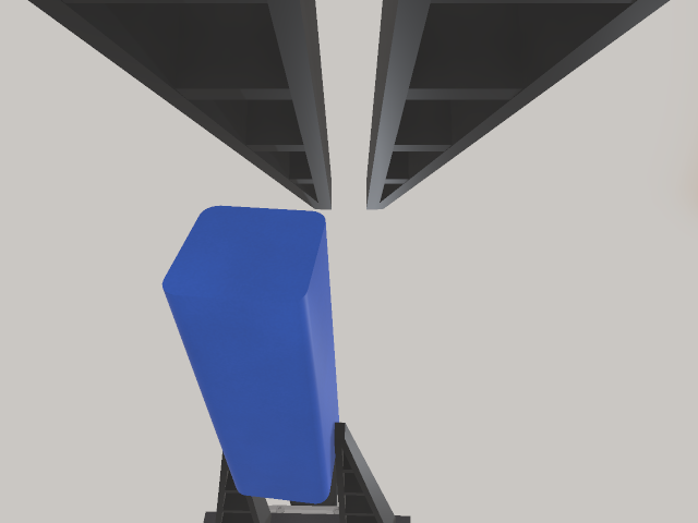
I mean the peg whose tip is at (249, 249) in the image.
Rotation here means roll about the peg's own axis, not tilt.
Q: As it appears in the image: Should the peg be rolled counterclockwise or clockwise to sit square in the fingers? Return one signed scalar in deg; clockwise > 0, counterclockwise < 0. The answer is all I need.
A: -6
